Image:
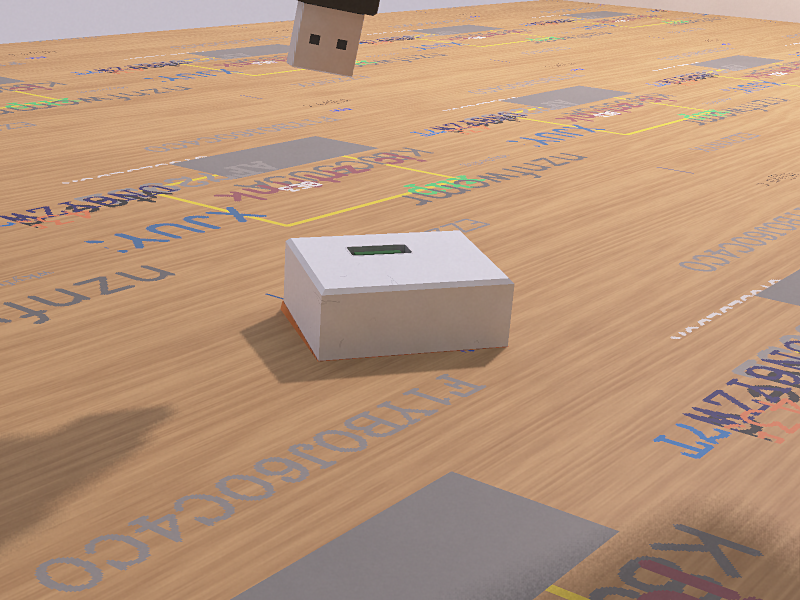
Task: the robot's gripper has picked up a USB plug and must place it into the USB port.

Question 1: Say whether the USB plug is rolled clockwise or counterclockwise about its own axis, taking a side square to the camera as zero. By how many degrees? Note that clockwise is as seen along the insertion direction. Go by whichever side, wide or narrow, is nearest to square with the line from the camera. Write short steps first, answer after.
Across its tip, its midline runs from (288, 65) to (349, 76)
Square to the camera, that would run from (287, 63) to (350, 77)
So it's rolled about 16° counterclockwise
So: counterclockwise, 16 deg
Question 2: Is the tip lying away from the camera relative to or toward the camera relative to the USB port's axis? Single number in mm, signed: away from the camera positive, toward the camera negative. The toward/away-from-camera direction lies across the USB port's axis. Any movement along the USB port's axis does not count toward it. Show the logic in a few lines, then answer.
Tip at (319, 70), USB port at (379, 250)
Gap along the axis ≈ 36.5 mm
Pushed straight in, it lands at (311, 252)
Its miss has a component of 5.9 px toward the camera
Scale that way ≈ 1.74 px/mm
Offset = 5.9 / 1.74 = 3.4 mm
So: -3.4
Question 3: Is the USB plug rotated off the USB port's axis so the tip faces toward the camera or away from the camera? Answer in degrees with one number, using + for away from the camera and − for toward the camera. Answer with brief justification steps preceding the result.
If it were straight, the USB plug would be seen about 78° from end-on
It's seen about 84° from end-on
Its tail end leans 84 - 78 = 6° away from the camera, so its tip points toward the camera
So: -6
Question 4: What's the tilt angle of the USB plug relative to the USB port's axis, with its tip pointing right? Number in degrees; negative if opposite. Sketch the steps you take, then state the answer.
Tip at (319, 70)
10 mm back along its center line: (329, 17)
If it were straight, that would be at (321, 16)
The difference has a component of 8.1 px right
At about 5.41 px/mm, that's 8.1 / 5.41 = 1.5 mm
Its tail end leans asin(1.5 / 10) = 9° that way, so its tip points left
So: -9
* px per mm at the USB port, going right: 4.9
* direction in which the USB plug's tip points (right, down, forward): [-0.21, 0.94, 0.27]
